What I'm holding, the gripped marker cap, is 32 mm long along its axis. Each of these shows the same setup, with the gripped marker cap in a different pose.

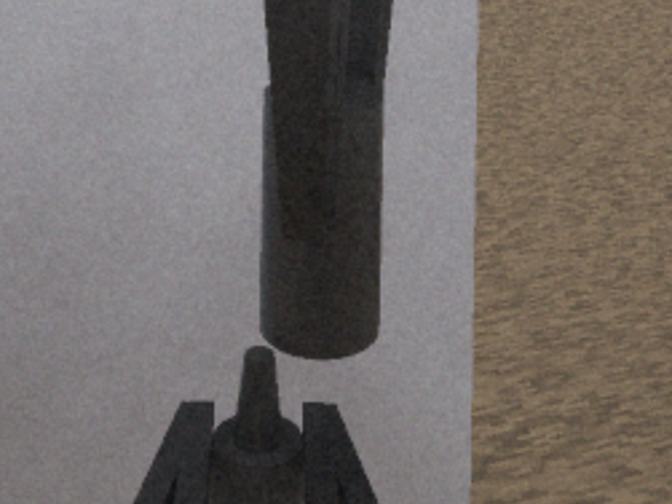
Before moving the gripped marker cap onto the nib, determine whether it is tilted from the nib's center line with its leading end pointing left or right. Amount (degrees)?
0.1° right

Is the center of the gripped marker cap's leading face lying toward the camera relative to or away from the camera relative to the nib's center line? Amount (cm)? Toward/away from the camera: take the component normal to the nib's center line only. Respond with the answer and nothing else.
0.6 cm away

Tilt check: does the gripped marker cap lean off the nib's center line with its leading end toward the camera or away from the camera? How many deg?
0.0°

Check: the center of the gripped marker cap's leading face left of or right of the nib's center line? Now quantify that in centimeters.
0.8 cm right

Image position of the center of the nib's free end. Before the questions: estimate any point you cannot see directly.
(259, 353)

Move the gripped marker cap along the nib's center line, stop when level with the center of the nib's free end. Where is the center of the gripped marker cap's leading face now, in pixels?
(319, 330)

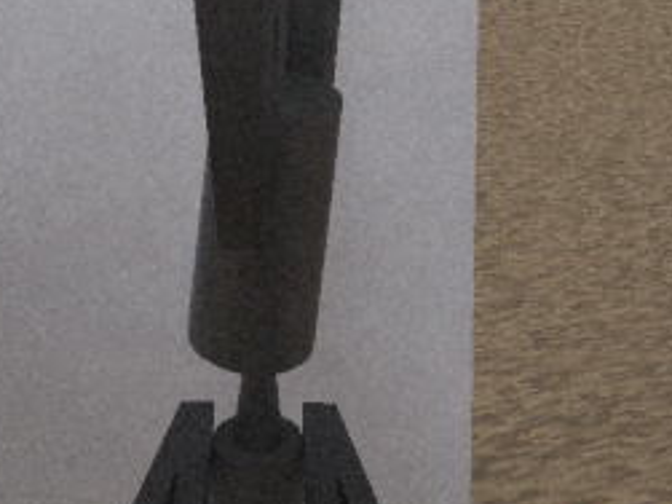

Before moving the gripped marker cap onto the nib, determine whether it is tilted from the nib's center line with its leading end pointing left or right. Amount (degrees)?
5.1° left

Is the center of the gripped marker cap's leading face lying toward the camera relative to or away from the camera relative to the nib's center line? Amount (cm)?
0.4 cm toward

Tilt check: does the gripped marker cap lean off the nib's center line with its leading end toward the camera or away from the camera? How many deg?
2.5° away

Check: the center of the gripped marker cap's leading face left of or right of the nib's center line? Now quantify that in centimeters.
0.1 cm left

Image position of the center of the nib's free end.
(259, 353)

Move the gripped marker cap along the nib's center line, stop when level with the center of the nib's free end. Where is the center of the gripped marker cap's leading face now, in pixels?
(249, 371)

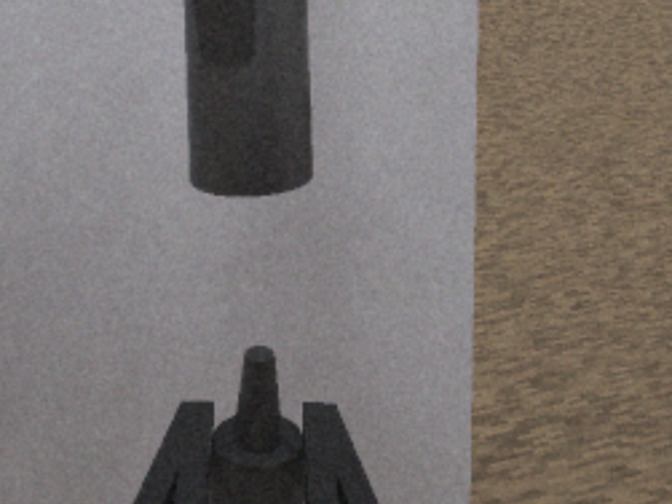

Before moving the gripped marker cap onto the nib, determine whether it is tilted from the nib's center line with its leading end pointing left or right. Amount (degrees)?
3.1° right

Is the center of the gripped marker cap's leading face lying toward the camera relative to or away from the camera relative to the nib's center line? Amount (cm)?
0.1 cm away

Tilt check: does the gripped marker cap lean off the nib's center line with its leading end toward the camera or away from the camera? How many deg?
6.3° toward

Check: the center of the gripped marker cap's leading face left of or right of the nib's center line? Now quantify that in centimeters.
0.1 cm left

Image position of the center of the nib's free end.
(259, 353)

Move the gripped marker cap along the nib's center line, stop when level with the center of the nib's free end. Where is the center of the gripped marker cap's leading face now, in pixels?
(248, 348)

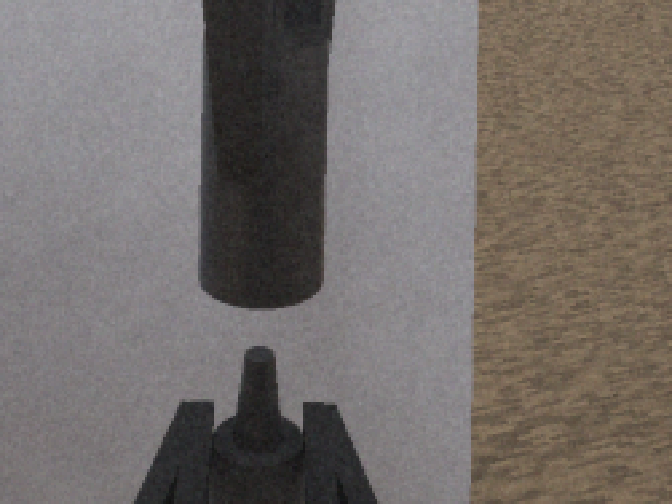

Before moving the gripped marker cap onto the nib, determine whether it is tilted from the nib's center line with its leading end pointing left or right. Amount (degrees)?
0.0°

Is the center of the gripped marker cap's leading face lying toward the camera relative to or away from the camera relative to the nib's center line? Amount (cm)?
0.0 cm

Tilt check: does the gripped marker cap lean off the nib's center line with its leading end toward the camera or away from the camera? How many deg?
0.0°

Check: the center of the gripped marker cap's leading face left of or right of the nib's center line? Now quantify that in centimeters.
0.0 cm

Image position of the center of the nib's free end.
(259, 353)

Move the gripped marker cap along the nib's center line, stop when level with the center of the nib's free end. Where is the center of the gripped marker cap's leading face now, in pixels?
(259, 353)

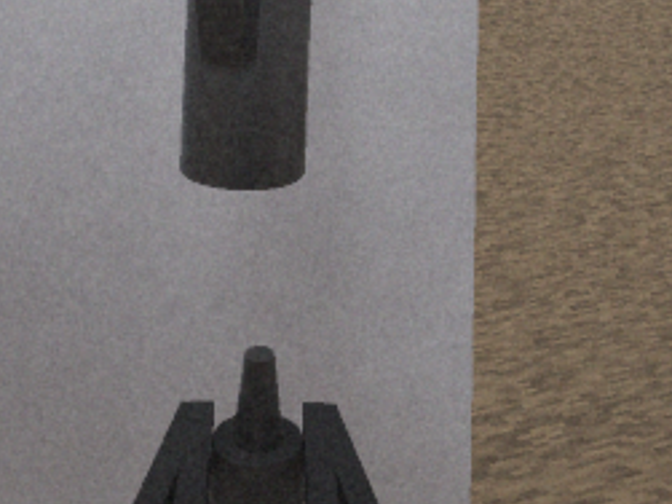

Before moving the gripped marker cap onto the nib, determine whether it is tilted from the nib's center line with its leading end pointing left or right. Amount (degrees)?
1.2° left

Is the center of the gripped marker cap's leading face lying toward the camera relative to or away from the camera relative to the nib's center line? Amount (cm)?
0.0 cm

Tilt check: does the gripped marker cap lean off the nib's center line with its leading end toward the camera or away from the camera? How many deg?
4.5° toward

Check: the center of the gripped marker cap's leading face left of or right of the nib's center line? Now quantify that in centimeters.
0.3 cm left

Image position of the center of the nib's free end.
(259, 353)

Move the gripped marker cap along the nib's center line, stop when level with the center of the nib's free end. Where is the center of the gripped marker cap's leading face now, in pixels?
(238, 352)

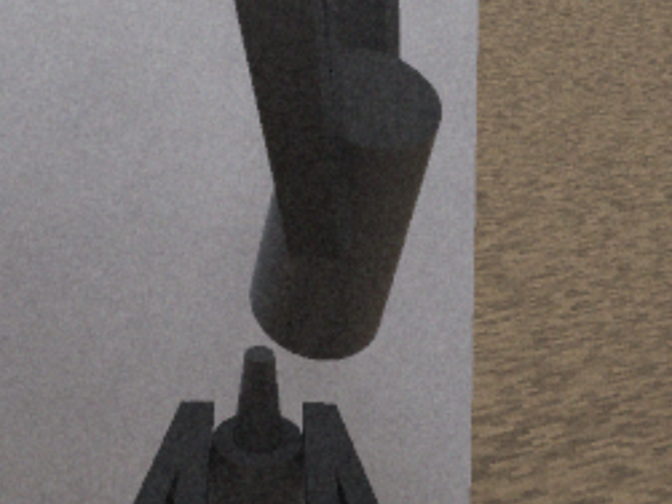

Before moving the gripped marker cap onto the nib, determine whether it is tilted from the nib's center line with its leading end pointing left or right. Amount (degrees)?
9.5° left

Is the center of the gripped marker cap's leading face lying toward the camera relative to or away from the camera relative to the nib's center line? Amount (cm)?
1.1 cm toward

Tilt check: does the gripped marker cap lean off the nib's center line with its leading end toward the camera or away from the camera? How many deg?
22.0° away

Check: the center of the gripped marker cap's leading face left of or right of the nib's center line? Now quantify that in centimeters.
0.7 cm right

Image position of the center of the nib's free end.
(259, 353)

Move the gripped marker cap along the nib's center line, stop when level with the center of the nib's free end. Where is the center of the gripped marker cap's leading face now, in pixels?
(312, 402)

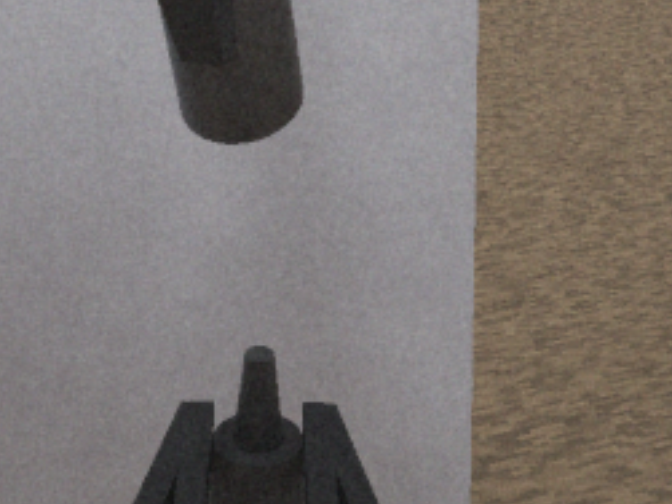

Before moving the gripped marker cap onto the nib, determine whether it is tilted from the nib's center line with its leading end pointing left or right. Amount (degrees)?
8.2° right

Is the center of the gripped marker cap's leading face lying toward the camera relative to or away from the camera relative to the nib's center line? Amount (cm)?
0.1 cm away

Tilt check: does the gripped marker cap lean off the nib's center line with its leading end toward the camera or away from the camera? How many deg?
25.1° away

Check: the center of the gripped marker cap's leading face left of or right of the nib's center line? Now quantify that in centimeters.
0.3 cm left

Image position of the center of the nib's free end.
(259, 353)

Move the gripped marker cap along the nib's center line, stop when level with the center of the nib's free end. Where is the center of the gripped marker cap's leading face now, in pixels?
(237, 348)

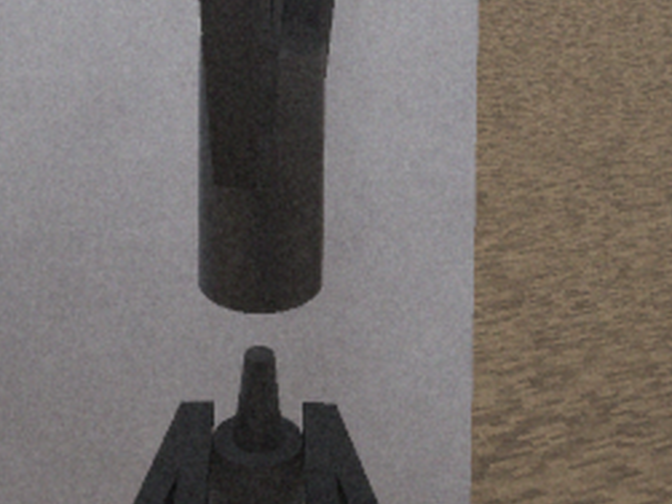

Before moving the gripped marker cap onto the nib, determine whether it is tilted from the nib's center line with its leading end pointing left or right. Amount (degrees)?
0.7° right

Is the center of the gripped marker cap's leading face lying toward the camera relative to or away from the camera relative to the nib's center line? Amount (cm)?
0.0 cm

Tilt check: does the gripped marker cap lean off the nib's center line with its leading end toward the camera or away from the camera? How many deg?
2.0° away

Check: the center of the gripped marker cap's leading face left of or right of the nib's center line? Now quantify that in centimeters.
0.0 cm

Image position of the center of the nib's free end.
(259, 353)

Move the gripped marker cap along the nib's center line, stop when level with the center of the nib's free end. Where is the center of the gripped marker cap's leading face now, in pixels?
(259, 353)
